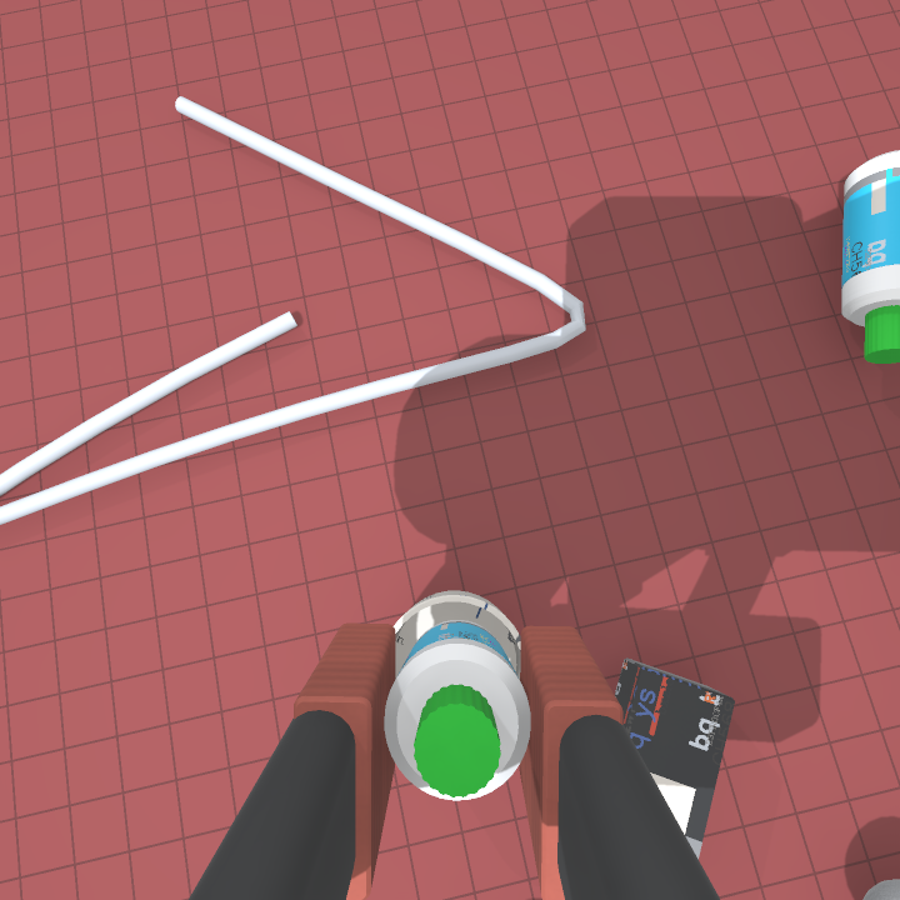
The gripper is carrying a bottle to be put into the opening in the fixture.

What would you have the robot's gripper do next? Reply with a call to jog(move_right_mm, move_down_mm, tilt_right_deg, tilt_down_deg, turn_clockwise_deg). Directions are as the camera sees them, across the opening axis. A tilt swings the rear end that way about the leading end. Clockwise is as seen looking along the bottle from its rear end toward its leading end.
jog(-0.8, 0.9, 0, 0, 0)

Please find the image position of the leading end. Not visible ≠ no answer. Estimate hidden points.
(457, 670)

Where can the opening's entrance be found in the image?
(453, 673)

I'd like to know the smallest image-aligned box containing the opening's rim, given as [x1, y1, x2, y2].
[383, 601, 524, 749]

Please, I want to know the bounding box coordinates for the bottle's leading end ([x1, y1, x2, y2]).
[417, 628, 498, 713]

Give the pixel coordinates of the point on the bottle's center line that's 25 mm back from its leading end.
(457, 695)

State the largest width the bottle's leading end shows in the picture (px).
85 px

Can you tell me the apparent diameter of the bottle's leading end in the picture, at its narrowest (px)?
80 px

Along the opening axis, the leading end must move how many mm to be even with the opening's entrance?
Can't tell exactly from nearly end-on: probably 0 to 10 mm. A side view would settle it.

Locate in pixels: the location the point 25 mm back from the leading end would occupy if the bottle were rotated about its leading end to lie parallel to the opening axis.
(457, 695)

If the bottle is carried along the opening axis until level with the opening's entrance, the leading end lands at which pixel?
(457, 669)

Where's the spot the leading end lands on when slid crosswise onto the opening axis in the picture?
(453, 675)
